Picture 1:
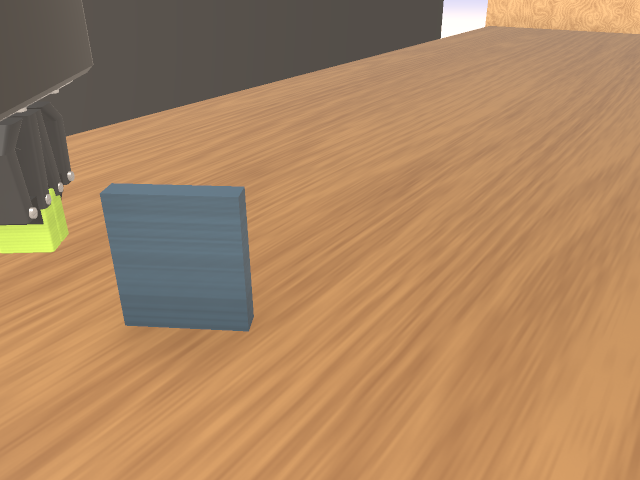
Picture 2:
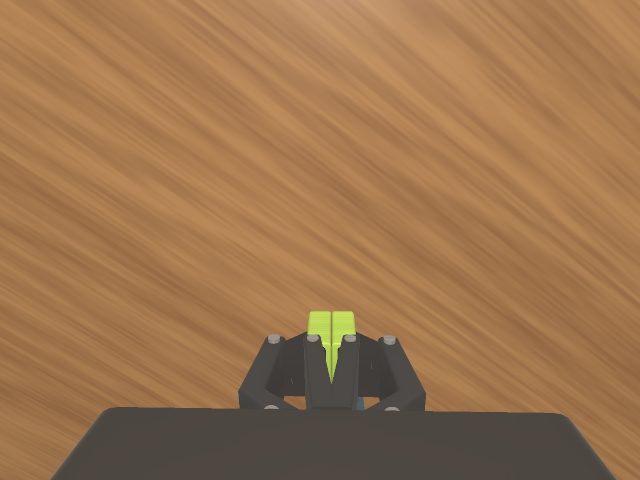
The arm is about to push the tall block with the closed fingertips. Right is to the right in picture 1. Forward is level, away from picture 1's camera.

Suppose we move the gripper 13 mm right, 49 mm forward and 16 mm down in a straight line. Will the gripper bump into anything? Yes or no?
No
